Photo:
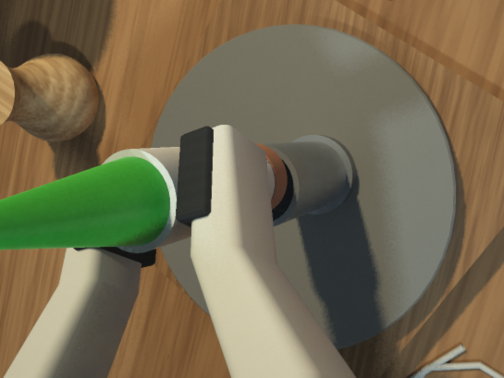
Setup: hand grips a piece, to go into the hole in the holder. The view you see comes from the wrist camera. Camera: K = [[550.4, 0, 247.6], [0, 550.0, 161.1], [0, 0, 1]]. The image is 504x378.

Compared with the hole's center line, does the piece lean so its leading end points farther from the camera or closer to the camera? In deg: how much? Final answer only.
0°

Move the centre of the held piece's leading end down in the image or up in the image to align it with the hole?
down

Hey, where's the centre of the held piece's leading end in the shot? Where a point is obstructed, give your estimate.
(255, 178)

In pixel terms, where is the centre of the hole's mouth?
(259, 186)

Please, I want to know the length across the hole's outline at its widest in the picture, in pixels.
74

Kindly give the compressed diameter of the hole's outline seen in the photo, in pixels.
67

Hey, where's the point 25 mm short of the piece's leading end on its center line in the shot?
(204, 188)

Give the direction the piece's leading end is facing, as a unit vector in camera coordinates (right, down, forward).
[0.43, -0.05, 0.90]

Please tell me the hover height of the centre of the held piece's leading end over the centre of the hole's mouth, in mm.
1

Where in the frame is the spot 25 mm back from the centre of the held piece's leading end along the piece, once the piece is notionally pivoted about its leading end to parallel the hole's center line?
(204, 188)

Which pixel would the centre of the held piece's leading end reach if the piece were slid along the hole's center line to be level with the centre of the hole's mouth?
(257, 178)
